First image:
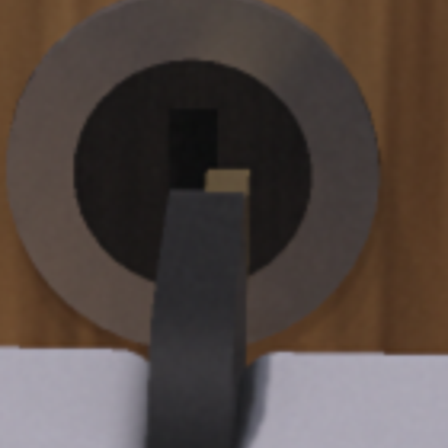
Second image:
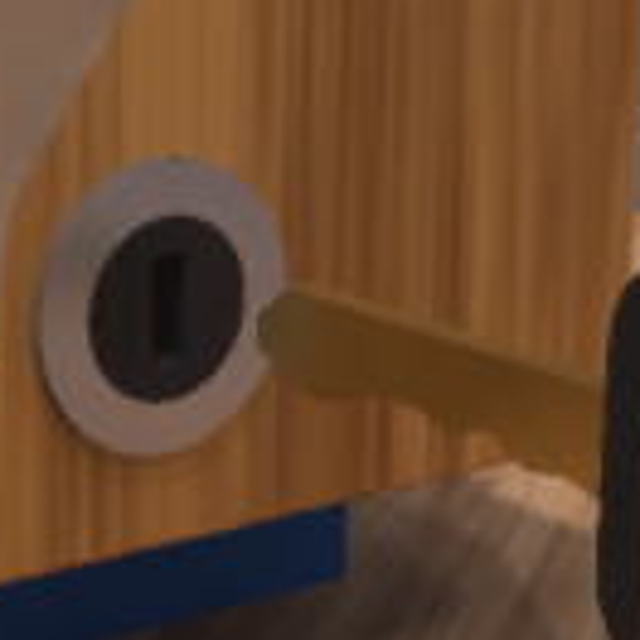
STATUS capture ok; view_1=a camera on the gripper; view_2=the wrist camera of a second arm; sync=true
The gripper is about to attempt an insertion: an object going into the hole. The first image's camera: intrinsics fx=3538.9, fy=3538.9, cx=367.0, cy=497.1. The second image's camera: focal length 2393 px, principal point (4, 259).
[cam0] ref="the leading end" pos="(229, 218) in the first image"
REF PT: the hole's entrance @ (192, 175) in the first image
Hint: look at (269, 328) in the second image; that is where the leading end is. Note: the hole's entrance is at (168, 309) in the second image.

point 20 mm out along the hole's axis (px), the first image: (177, 294)
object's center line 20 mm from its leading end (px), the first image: (217, 346)
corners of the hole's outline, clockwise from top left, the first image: (167, 107), (217, 108), (216, 242), (167, 241)
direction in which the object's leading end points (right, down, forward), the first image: [-0.01, -0.38, 0.93]
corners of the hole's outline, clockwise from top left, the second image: (152, 257), (185, 251), (183, 360), (151, 366)
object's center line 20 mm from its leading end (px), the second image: (486, 403)
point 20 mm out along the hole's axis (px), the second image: (364, 379)
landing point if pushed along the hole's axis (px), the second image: (195, 302)
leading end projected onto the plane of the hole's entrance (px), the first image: (233, 173)

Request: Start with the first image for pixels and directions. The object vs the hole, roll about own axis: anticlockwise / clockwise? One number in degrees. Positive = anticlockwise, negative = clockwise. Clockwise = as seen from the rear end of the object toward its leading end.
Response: 0

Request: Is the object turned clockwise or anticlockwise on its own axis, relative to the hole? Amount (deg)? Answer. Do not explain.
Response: 0°

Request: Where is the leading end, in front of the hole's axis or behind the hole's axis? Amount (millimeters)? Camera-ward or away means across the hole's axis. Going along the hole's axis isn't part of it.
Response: 0.4 mm in front

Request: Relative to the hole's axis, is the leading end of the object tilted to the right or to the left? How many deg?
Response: 0°

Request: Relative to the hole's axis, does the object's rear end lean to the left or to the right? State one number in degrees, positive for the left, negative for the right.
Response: 0
